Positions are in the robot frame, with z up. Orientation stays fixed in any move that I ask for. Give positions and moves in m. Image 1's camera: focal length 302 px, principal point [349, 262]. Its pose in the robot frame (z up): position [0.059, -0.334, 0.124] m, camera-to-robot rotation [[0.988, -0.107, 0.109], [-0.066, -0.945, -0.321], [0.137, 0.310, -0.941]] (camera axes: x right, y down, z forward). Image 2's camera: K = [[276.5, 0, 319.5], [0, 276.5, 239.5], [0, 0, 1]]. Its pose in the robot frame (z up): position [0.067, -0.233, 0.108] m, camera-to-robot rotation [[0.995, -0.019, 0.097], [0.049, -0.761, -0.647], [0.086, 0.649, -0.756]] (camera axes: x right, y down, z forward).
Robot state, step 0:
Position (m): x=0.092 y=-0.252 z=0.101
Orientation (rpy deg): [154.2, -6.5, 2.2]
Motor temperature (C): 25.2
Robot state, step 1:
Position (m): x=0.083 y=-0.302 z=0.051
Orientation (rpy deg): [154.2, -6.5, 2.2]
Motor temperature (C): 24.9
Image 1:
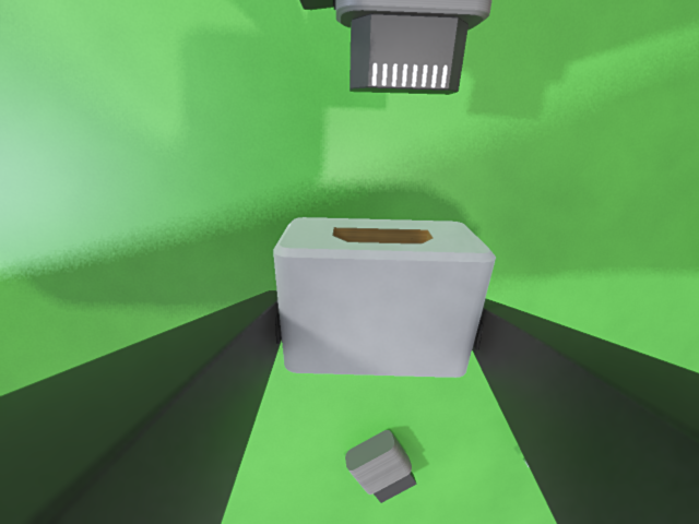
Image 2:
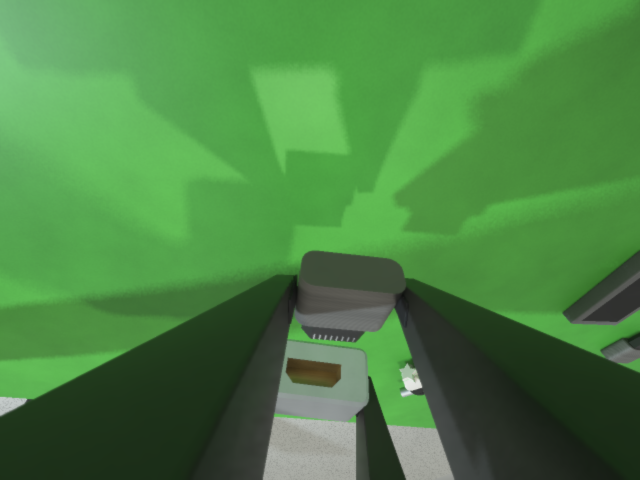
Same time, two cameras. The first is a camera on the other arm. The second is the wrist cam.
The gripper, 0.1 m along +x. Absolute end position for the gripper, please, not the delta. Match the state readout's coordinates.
x=0.183 y=-0.302 z=0.051

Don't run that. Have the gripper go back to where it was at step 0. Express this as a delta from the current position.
x=0.009 y=0.050 z=0.050

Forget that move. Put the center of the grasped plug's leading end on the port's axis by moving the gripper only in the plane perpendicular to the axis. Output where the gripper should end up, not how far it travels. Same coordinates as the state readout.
x=0.079 y=-0.303 z=0.057

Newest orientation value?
[154.2, -6.5, 2.2]
